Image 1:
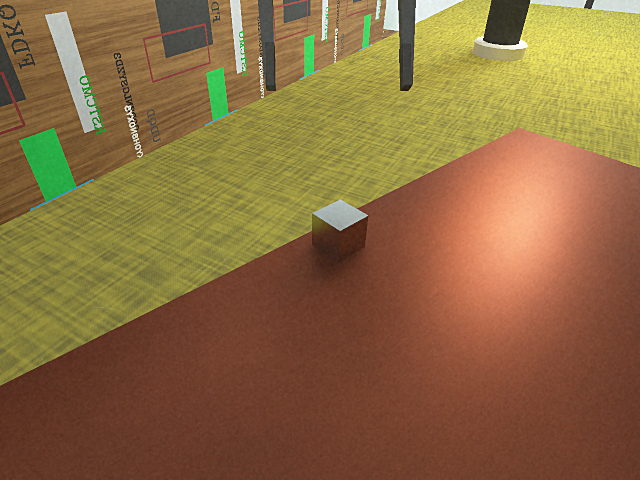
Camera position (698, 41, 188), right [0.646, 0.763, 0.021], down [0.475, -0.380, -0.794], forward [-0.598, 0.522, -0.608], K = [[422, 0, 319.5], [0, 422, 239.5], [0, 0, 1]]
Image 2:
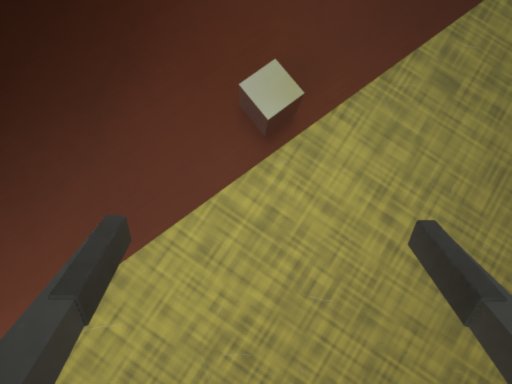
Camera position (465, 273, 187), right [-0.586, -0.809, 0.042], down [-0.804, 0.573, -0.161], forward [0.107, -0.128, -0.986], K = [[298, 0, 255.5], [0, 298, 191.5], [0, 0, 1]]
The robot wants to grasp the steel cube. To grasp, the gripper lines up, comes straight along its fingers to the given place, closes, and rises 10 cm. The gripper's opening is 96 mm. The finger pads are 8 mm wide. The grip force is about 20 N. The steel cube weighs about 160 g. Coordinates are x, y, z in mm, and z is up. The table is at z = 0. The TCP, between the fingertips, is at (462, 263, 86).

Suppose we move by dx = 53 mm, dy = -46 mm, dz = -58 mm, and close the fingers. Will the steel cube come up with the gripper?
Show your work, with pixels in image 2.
Open fingertips: (187, 107) and (355, 112)
Their height above the table: 28 mm
Way in: clear.
The fingers overlap it by 3 mm from their tips.
They meet a corner or a slope.
That's too steep for friction to hold.
Answer: No.
